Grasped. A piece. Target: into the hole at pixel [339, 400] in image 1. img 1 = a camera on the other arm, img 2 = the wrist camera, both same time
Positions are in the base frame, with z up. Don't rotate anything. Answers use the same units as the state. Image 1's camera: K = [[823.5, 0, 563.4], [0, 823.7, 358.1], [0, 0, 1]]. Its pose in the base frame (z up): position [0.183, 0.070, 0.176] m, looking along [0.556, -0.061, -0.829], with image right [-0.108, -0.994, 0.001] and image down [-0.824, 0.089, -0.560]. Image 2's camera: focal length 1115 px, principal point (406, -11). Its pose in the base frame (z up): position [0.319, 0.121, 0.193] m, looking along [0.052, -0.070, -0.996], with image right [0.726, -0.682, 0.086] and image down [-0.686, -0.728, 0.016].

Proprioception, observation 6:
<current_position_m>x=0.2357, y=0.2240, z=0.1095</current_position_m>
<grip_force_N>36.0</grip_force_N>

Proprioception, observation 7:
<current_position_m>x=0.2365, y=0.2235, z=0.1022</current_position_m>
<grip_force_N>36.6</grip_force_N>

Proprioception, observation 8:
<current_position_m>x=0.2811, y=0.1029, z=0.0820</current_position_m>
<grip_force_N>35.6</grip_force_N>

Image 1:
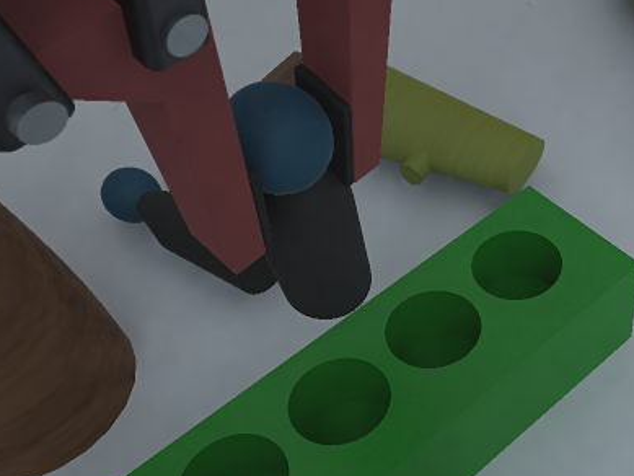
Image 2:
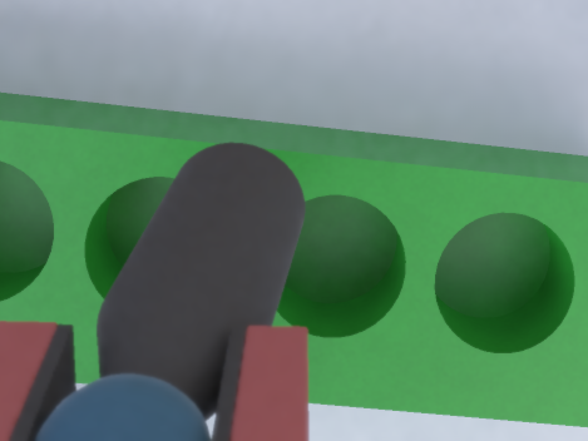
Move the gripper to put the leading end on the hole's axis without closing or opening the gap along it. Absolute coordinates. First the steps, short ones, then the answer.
Now at x=0.2811, y=0.1029, z=0.0820
Move by x=-0.0164, y=0.0011, z=0.0000
x: 0.2811 - 0.0164 = 0.2647
y: 0.1029 + 0.0011 = 0.1040
z: 0.0820 + 0.0000 = 0.0820
Final answer: x=0.2647, y=0.1040, z=0.0820
